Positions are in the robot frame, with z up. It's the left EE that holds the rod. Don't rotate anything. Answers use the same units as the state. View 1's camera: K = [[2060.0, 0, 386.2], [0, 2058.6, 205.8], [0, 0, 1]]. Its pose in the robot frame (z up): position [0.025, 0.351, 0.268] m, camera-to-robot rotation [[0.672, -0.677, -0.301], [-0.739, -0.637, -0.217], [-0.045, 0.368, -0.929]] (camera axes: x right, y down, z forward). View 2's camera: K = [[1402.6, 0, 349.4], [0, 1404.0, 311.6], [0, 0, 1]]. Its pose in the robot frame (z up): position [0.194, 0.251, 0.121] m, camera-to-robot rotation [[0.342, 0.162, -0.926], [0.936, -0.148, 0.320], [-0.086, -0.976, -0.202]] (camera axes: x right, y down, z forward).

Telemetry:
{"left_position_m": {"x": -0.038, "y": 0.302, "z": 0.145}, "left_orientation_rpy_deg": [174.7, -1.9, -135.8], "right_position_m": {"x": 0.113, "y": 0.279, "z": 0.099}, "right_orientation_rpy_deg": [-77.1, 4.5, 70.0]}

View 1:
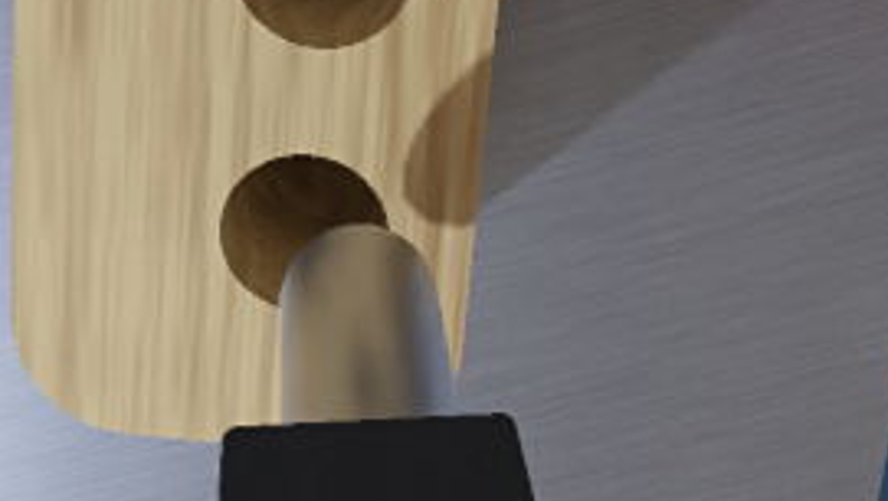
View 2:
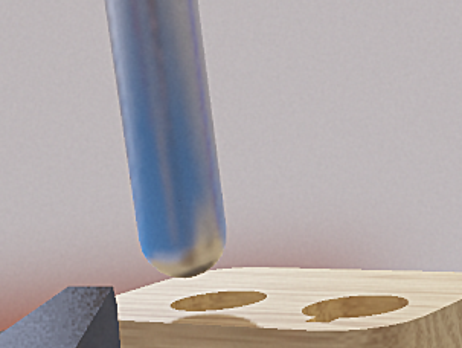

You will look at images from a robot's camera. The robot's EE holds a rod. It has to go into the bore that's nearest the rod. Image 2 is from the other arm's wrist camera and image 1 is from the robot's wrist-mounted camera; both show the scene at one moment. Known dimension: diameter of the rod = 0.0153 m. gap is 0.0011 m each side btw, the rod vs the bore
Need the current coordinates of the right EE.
{"x": 0.113, "y": 0.279, "z": 0.099}

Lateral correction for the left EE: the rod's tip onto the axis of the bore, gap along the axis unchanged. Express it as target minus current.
{"x": -0.002, "y": 0.005, "z": 0.000}

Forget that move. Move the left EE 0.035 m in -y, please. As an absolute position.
{"x": -0.038, "y": 0.267, "z": 0.145}
